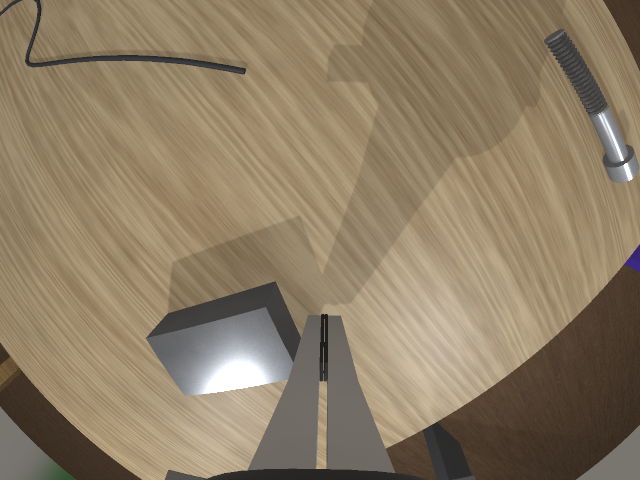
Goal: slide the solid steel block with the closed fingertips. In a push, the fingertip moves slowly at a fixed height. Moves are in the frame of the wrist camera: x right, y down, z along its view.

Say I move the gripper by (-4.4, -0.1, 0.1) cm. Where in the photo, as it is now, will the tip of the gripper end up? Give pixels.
(241, 320)

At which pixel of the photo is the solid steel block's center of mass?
(225, 343)

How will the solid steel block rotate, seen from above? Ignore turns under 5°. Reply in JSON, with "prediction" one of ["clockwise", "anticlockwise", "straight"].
{"prediction": "anticlockwise"}
